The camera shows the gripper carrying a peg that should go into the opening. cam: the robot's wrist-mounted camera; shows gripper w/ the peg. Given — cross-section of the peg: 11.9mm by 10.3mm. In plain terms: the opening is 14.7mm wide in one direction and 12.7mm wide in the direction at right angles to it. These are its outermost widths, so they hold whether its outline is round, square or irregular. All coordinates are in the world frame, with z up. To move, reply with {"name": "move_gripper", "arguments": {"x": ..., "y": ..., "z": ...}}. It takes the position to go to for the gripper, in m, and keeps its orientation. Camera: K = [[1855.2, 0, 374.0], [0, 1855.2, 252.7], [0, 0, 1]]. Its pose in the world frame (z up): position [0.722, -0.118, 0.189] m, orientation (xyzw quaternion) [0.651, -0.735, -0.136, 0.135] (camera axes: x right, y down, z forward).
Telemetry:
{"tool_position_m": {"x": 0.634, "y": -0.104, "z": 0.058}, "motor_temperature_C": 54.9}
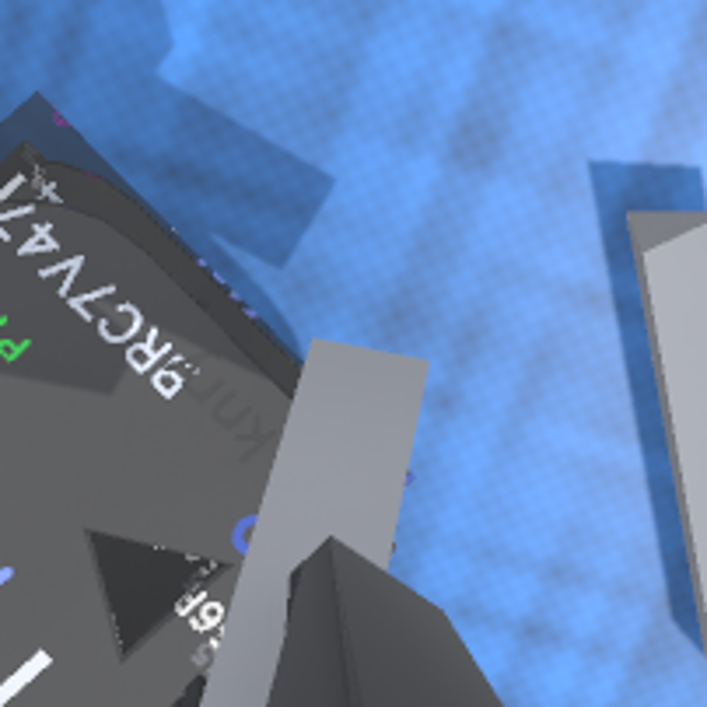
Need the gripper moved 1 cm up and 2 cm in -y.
{"name": "move_gripper", "arguments": {"x": 0.634, "y": -0.124, "z": 0.068}}

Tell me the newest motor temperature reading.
54.9 C

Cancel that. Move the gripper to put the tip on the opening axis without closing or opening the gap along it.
{"name": "move_gripper", "arguments": {"x": 0.614, "y": -0.079, "z": 0.063}}
